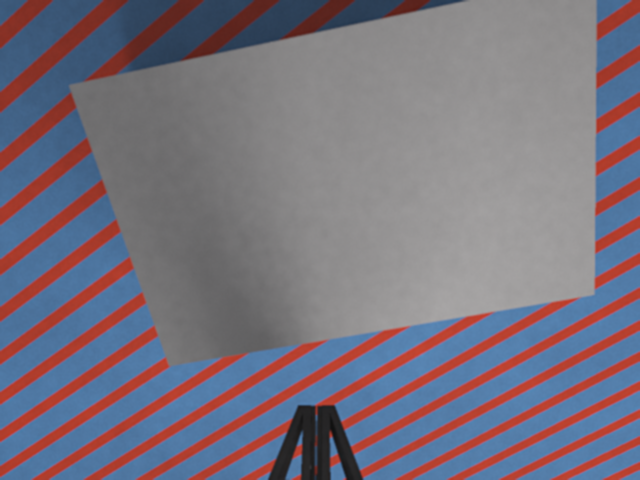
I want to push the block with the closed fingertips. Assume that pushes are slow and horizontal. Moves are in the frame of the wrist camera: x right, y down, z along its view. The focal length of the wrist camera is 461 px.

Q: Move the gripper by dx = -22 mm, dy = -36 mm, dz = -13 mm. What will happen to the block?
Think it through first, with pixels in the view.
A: The push goes from (316, 411) to (221, 276).
In the view, it goes mostly up.
The center of mass is at (347, 181).
The push's line passes left of the center of mass.
Pushing up, left of the center of mass, turns it clockwise.
Answer: It slides, and turns clockwise by about 15° (seen from above).
